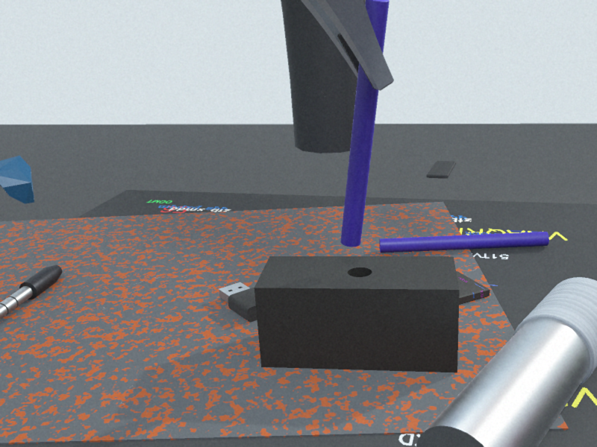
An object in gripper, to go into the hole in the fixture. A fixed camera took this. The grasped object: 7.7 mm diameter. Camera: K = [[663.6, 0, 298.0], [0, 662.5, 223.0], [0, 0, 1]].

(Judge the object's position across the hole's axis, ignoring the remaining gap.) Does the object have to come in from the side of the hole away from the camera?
Yes

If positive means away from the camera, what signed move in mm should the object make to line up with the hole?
-2.9 mm

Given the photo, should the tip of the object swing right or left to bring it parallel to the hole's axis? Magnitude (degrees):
Right, 8°

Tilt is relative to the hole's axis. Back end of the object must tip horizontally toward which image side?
Left

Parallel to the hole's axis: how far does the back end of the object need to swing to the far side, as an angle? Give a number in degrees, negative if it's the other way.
6

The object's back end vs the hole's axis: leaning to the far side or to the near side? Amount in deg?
Near side, 6°
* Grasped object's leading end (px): (350, 242)
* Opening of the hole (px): (359, 272)
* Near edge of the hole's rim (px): (359, 277)
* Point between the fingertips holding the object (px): (377, 83)
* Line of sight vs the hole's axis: 66°
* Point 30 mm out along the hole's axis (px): (357, 197)
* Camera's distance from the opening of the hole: 25.7 cm

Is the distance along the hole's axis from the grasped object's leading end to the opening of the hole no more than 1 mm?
No
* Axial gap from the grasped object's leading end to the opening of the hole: 11.3 mm
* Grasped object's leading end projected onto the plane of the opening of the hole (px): (351, 269)
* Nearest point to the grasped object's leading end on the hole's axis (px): (358, 244)
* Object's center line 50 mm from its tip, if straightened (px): (345, 112)
